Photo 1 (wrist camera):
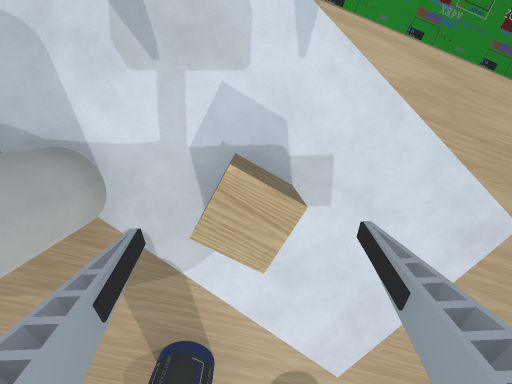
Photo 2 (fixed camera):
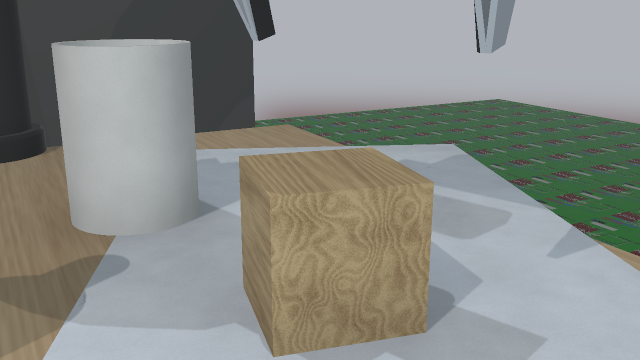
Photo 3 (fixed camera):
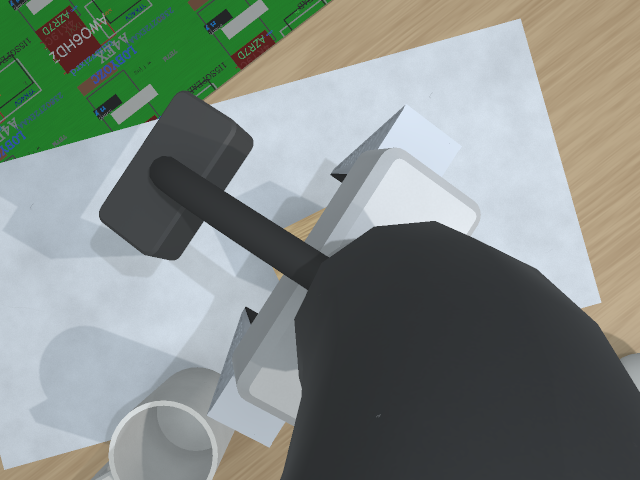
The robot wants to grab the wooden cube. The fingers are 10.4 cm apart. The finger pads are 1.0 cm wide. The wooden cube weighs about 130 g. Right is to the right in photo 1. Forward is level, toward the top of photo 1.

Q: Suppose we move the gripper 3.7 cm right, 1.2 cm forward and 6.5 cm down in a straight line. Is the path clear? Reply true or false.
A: false
